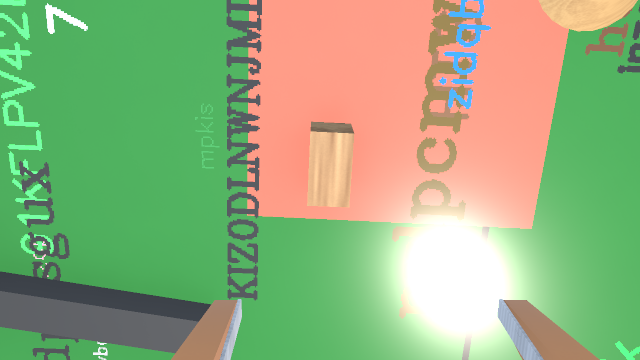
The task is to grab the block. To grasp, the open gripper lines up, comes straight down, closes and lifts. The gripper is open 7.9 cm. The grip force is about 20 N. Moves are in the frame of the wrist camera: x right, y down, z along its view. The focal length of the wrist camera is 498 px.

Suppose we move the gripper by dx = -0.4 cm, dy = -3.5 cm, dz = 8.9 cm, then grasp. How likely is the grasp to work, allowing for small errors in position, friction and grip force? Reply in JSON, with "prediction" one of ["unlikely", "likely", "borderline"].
{"prediction": "likely"}

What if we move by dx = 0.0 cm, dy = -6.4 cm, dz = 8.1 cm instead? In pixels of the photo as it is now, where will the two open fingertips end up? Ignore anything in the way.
(268, 127) and (436, 128)

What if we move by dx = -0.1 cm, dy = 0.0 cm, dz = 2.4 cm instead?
(248, 290) and (470, 290)

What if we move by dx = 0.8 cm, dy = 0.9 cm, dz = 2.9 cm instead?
(275, 311) and (490, 311)

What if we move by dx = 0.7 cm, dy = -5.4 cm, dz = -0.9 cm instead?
(262, 127) and (534, 127)

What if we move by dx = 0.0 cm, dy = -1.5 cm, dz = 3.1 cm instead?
(254, 244) and (468, 244)

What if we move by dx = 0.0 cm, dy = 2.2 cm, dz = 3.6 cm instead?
(256, 341) and (464, 341)

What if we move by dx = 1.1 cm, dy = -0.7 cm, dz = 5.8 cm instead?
(289, 255) and (475, 255)

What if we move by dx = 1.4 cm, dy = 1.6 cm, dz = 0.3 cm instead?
(286, 355) and (537, 355)
